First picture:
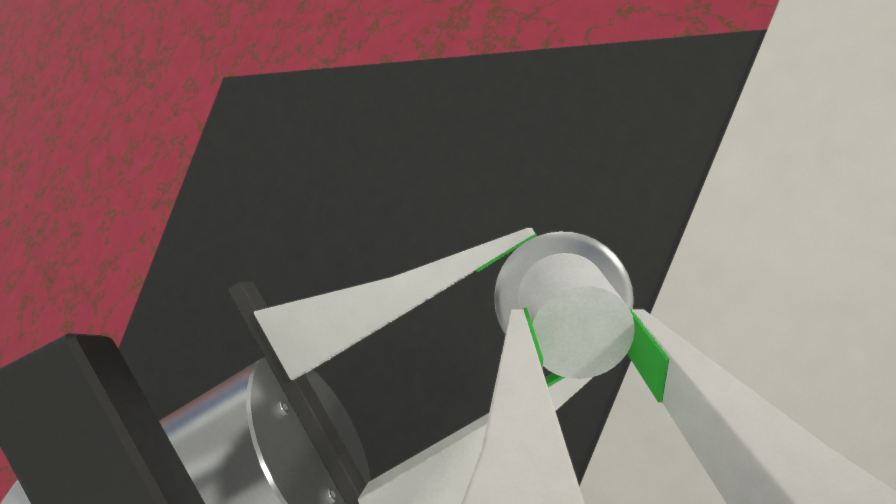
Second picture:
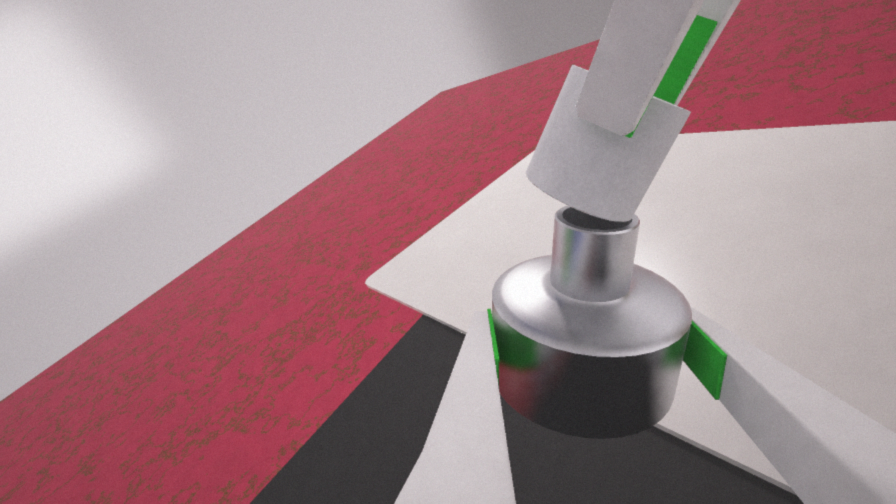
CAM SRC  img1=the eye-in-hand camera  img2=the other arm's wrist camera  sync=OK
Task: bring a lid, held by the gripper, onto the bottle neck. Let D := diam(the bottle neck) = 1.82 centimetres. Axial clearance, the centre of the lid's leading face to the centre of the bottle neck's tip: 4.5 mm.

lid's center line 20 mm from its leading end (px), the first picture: x=578, y=326

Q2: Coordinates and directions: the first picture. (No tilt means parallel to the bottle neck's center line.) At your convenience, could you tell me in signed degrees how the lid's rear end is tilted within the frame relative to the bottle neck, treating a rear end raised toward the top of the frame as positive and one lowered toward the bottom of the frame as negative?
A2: -18°

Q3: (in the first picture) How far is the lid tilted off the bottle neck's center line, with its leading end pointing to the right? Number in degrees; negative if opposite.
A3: -11

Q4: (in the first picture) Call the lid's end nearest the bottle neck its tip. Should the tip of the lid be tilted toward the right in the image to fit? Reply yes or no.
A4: yes
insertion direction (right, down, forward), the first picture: [0.21, -0.03, 0.98]
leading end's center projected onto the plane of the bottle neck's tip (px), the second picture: x=575, y=213
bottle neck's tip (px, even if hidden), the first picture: x=563, y=307

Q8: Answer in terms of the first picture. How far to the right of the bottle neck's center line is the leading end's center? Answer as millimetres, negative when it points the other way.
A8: -0.5
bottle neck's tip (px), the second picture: x=596, y=216
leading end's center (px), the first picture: x=561, y=293
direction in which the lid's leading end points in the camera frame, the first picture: [0.01, -0.33, 0.94]
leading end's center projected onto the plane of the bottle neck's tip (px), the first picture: x=561, y=292
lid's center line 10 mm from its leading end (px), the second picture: x=598, y=152

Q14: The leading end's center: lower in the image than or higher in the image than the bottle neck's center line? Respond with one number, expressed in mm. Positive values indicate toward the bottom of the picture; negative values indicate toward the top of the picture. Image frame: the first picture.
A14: -4.6

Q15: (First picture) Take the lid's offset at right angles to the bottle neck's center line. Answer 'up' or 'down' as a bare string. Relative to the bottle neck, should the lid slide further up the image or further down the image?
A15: down
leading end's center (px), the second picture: x=577, y=194

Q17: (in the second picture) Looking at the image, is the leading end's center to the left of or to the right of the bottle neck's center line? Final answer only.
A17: left
